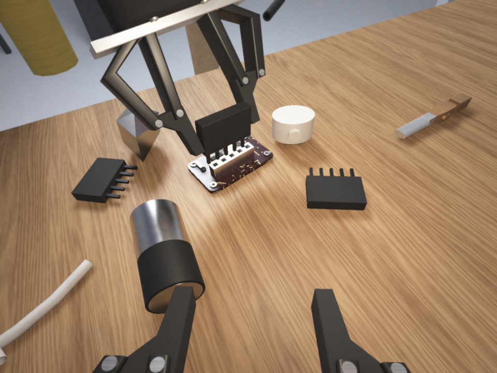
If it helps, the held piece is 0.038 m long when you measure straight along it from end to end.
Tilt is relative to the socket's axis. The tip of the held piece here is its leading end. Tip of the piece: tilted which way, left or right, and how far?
4° to the left

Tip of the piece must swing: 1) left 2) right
2

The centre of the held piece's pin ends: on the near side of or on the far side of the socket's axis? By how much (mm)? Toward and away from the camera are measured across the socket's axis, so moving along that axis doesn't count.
near side, 5 mm

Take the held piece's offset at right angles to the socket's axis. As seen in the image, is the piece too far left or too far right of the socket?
Too far left

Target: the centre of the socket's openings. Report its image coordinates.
(231, 155)

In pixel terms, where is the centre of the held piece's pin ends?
(226, 154)

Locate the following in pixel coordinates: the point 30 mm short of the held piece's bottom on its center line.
(224, 122)

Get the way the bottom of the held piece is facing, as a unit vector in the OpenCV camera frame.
[-0.01, 0.67, 0.74]

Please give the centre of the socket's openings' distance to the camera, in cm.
23.3 cm

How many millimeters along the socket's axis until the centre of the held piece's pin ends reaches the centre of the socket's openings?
6 mm

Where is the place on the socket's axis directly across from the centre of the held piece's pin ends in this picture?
(231, 150)

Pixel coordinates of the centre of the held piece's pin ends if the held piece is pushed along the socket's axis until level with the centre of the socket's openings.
(227, 159)
